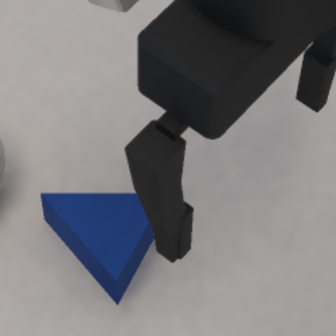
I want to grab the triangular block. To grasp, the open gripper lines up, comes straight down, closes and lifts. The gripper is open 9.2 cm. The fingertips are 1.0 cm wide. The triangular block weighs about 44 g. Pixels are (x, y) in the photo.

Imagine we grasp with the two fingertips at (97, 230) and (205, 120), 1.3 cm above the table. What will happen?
A finger hits the triangular block on the way in.
